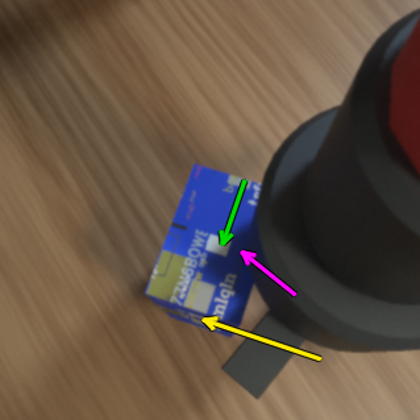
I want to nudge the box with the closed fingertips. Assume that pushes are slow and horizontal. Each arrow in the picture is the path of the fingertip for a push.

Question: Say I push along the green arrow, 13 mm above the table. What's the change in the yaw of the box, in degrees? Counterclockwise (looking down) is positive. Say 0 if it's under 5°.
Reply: 0
